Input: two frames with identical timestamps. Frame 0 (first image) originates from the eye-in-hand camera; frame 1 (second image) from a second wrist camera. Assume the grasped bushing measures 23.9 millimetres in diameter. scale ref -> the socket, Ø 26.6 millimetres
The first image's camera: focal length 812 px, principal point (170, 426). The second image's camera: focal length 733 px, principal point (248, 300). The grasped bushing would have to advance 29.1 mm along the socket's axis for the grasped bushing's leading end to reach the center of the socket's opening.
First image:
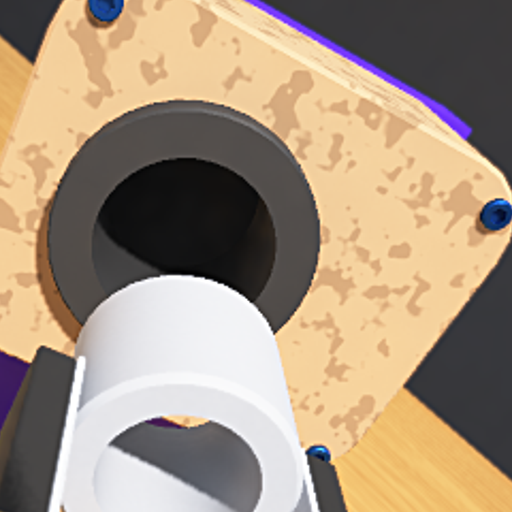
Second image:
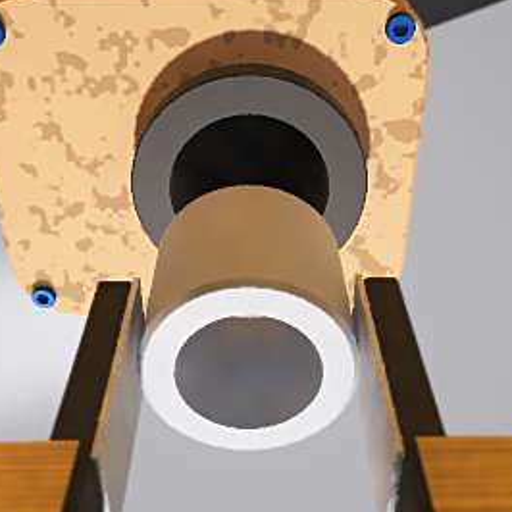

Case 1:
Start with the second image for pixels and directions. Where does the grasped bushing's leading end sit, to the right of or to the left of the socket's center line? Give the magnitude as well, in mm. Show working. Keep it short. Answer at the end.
Leading end at (248, 268), socket at (249, 191)
Gap along the axis ≈ 29.1 mm
Pushed straight in, it lands at (248, 173)
Its miss has a component of 0.9 px to the left
Scale that way ≈ 6.07 px/mm
Offset = 0.9 / 6.07 = 0.1 mm
So: 0.1 mm left
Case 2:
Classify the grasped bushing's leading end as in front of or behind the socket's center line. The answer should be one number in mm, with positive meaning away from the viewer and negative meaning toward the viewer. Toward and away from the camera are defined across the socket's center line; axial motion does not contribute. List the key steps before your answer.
The second image: leading end at (248, 268), socket at (249, 191)
The first image: leading end at (176, 371), socket at (183, 251)
Let g be the gap along the axis, d the offset away from the second image's camera, and s the offset to the right in the second image
s ≈ -0.1 mm
In the second image it looks 10.0 mm out along the axis: 0.44 g + 0.9 d = 10.0
In the first image it looks 13.6 mm out along the axis: 0.37 g - 0.81 d - 0.46 s = 13.6
Solving: g = 29.4 mm, d = -3.3 mm
So: -3.3
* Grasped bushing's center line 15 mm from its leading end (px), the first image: (177, 446)
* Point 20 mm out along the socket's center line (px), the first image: (186, 313)
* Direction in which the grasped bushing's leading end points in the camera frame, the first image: [0.00, -0.56, 0.83]
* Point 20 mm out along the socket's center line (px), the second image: (249, 253)
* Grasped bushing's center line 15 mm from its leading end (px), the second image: (248, 338)
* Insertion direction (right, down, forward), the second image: [0.00, -0.57, 0.82]
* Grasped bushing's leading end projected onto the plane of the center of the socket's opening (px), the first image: (174, 270)
